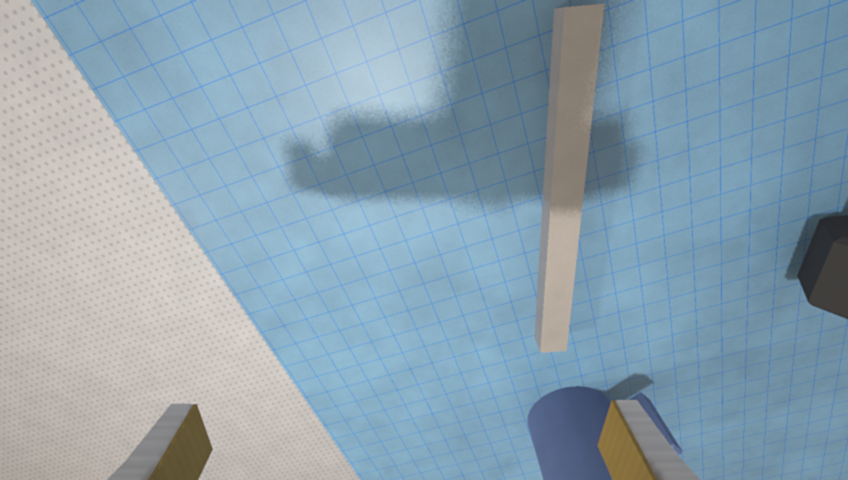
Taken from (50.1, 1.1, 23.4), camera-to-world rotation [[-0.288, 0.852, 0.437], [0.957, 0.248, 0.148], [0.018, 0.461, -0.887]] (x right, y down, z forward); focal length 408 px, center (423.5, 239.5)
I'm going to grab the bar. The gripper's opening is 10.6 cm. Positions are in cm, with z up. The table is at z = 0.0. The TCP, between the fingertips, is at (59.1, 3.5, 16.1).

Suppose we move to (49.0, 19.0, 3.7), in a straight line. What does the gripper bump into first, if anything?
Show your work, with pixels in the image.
Path of the gripper's tip: (406, 425) to (777, 124)
Height above the table: 16.1 cm to 3.7 cm
Nothing is in the way.
Answer: Nothing

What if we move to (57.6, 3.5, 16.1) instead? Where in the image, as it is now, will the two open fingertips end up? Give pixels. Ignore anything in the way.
(209, 387) and (632, 384)
